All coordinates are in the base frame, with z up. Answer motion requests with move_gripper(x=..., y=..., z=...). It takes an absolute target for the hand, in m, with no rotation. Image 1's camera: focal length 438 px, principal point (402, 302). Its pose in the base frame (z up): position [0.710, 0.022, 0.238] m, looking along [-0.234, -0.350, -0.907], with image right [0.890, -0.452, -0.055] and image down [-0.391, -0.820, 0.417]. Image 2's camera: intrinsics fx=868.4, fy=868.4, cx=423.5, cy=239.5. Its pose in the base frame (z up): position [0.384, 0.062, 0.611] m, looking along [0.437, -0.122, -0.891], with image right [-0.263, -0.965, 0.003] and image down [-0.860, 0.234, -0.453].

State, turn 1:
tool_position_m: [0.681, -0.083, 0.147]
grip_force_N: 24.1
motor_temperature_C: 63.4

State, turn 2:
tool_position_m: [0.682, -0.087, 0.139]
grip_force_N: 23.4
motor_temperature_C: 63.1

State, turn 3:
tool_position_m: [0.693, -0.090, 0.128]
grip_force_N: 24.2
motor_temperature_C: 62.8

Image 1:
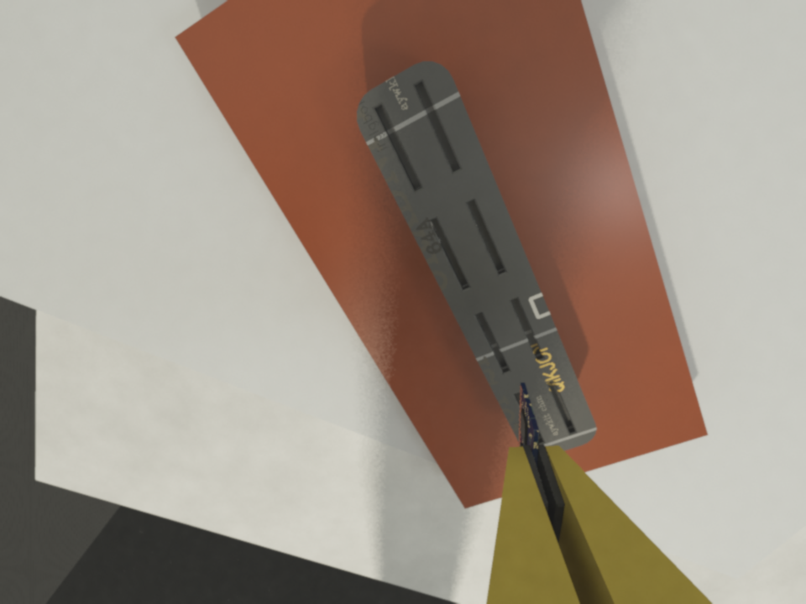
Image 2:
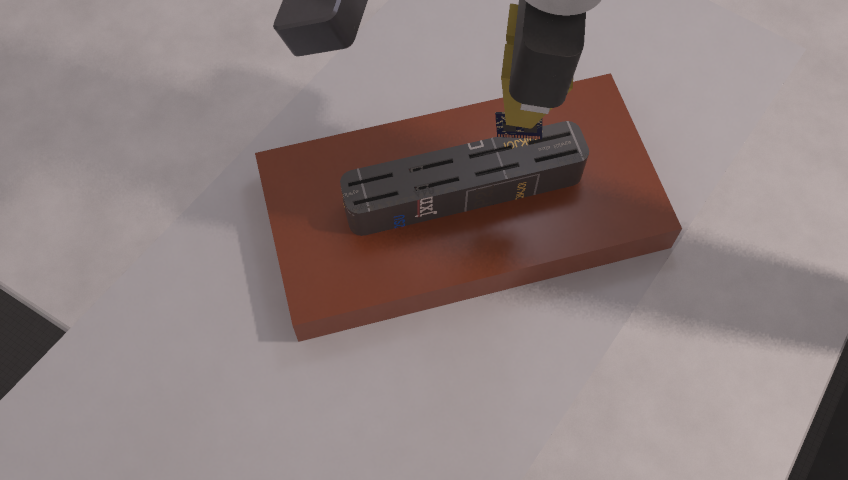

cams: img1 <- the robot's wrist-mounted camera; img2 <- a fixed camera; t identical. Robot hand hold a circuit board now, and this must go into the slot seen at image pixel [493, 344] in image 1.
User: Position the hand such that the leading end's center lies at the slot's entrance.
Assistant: move_gripper(x=0.692, y=-0.076, z=0.093)

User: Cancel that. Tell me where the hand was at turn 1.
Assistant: [0.681, -0.083, 0.147]

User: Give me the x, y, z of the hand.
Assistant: [0.693, -0.090, 0.128]

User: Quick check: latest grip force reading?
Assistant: 24.2 N
